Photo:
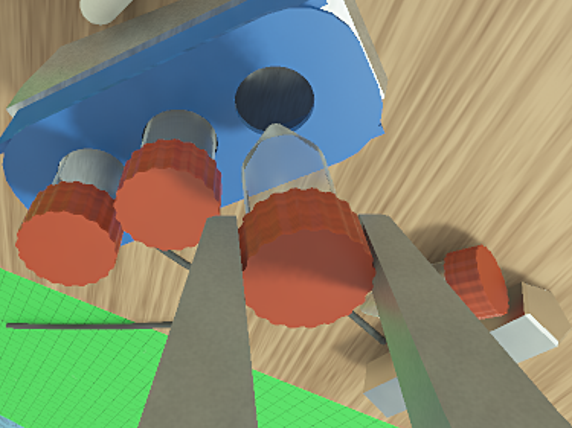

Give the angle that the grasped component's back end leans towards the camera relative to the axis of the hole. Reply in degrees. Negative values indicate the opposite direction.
0.3
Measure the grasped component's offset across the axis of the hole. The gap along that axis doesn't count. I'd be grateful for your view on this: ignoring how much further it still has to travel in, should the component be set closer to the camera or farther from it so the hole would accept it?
closer
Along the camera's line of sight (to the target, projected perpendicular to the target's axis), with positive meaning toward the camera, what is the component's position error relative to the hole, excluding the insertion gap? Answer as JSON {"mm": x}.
{"mm": -5}
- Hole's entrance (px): (274, 102)
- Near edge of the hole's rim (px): (272, 66)
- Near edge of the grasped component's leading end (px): (274, 123)
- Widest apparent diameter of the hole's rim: 80 px
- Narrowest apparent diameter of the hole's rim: 69 px
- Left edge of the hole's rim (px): (234, 105)
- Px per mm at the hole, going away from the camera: 3.3
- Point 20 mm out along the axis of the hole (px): (277, 143)
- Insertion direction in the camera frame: [0.03, -0.52, 0.85]
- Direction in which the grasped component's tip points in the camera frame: [-0.04, -0.51, 0.86]
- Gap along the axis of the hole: 7 mm
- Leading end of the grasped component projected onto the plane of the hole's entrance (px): (274, 118)
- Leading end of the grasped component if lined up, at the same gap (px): (275, 115)
